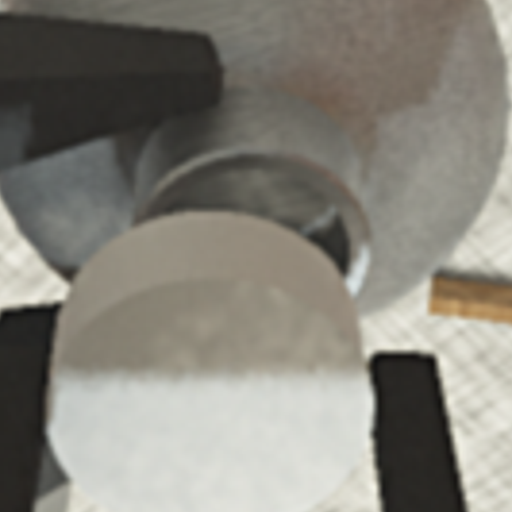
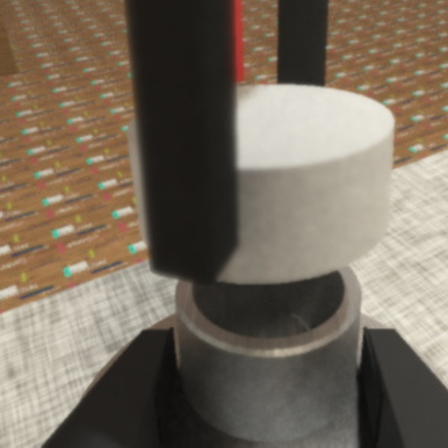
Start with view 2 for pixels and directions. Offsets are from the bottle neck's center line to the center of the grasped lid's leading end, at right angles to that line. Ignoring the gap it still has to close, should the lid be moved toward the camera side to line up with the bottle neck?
No
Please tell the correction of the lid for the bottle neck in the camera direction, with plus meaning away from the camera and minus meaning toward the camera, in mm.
+5.4 mm
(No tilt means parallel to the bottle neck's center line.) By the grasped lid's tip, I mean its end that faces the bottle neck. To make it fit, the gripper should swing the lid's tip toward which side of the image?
Left
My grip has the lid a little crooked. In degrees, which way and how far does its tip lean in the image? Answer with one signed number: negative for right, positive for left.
-2°
